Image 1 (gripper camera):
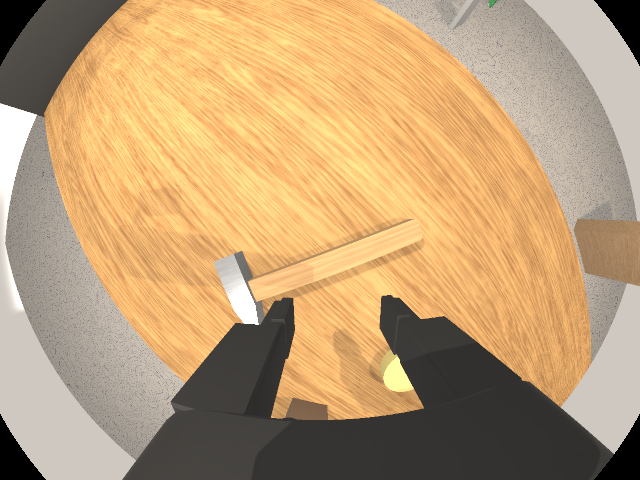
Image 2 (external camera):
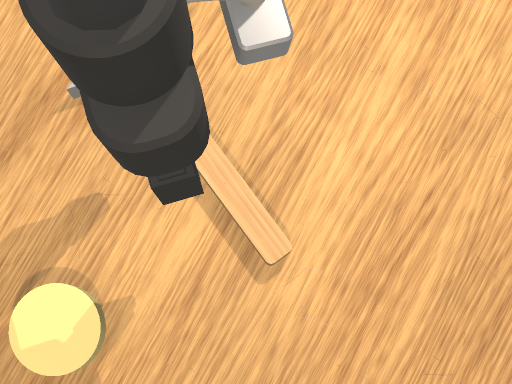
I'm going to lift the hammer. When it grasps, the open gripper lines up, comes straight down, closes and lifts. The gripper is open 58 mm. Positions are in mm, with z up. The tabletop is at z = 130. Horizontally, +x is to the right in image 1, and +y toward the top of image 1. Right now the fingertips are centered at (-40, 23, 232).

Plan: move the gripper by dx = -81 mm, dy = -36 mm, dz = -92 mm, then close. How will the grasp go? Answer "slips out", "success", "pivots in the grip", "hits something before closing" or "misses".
success
